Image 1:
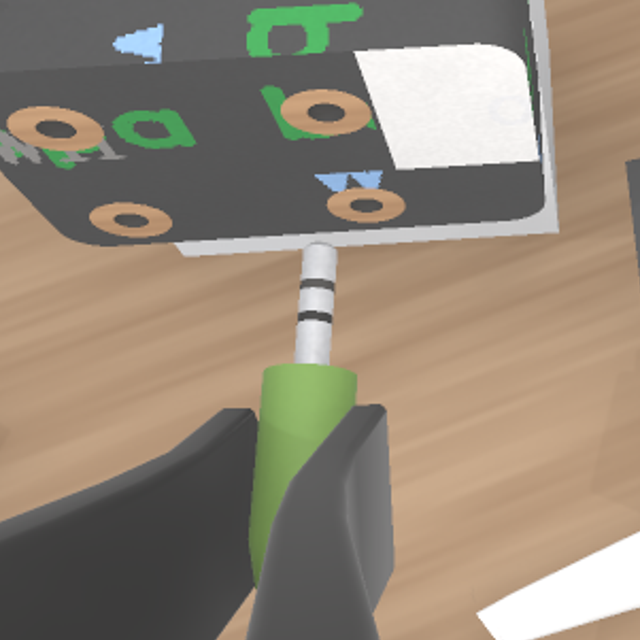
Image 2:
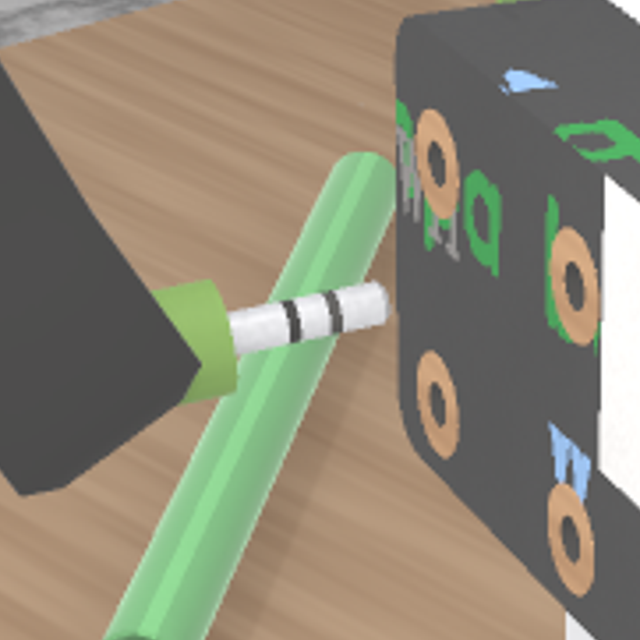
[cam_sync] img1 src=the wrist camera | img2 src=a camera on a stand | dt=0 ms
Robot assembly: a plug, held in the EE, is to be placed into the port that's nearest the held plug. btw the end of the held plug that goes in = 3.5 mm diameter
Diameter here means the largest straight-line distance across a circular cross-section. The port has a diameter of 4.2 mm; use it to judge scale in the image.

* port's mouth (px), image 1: (326, 112)
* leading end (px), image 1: (320, 245)
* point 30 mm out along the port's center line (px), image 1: (321, 366)
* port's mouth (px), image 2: (575, 286)
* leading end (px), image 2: (385, 301)
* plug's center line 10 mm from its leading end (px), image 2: (268, 326)
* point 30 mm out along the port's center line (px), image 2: (235, 342)
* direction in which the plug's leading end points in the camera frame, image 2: [0.94, -0.23, 0.25]
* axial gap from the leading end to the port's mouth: 0.0170 m
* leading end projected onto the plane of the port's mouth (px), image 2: (575, 269)
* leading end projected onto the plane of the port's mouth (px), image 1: (323, 105)
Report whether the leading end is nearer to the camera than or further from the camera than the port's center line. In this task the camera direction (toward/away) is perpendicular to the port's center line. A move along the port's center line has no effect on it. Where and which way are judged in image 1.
nearer
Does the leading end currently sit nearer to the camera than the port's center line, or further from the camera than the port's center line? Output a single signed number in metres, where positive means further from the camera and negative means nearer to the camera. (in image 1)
-0.0015
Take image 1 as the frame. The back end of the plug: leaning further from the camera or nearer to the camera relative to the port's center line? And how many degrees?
6° further
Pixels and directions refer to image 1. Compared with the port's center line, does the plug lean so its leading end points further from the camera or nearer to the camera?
nearer
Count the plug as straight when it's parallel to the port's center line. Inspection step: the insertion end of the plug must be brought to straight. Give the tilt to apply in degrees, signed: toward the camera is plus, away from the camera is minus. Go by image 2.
-6°
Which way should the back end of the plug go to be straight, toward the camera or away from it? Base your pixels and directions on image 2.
Toward the camera, by 6°.
